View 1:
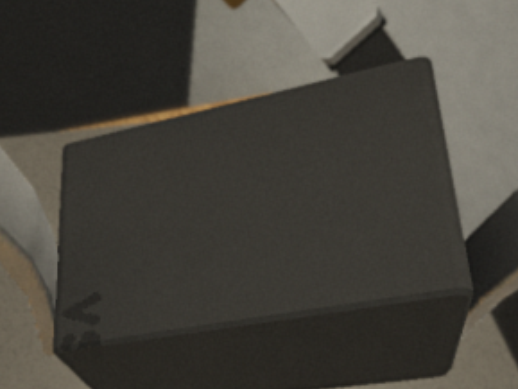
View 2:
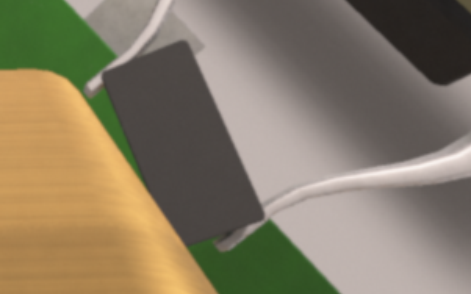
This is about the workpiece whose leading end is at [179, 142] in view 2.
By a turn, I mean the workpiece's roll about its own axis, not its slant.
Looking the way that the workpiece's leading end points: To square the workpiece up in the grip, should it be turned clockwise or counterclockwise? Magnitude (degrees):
clockwise, 18.3°
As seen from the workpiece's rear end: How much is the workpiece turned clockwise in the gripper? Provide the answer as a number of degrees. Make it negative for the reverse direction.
-18.3
